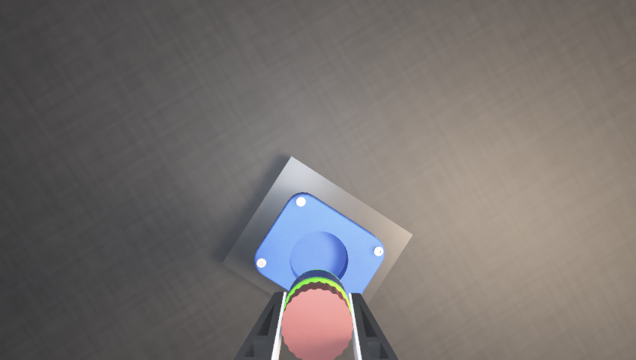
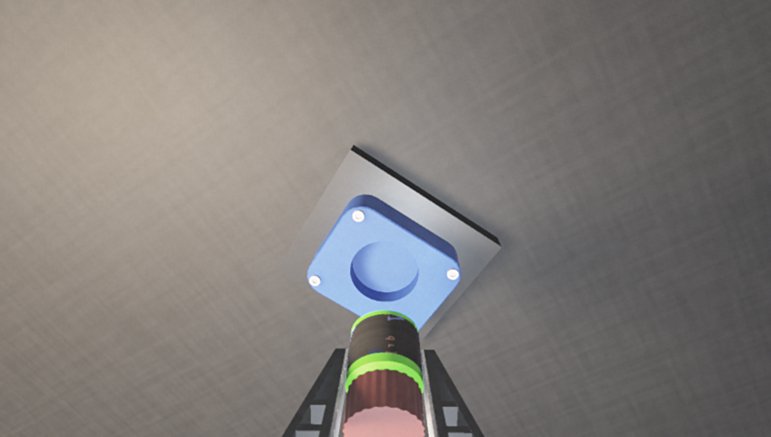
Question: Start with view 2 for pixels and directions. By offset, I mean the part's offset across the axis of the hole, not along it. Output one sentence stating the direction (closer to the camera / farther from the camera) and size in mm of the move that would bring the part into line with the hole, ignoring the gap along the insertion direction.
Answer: Move it 3.3 mm farther from the camera.
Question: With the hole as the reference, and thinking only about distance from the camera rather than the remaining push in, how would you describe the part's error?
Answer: Closer to the camera than the target
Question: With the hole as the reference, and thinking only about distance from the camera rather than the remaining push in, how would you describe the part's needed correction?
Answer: Further from the camera
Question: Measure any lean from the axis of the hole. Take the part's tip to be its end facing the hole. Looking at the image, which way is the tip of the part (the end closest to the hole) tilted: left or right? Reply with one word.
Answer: left
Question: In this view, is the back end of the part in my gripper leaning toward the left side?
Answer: No
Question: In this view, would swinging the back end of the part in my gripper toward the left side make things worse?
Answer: No
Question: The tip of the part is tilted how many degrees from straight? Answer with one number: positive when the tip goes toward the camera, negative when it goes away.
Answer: +7°
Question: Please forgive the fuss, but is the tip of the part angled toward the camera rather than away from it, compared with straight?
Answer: Yes
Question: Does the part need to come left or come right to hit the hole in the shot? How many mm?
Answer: Left, 2.9 mm
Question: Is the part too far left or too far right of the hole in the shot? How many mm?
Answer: Right, 2.9 mm
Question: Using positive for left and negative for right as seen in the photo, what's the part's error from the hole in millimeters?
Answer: -2.9 mm
